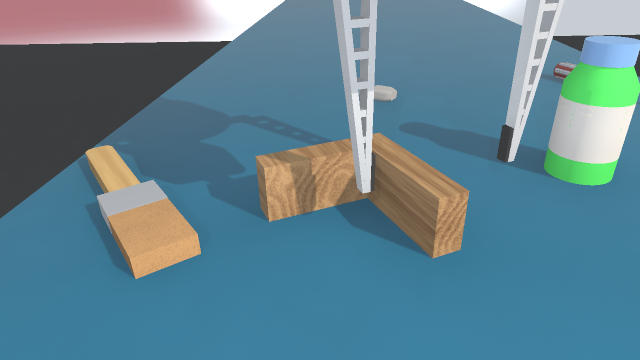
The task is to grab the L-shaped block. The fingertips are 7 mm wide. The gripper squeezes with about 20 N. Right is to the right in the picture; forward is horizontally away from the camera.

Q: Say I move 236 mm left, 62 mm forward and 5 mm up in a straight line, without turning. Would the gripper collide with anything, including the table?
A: Yes.
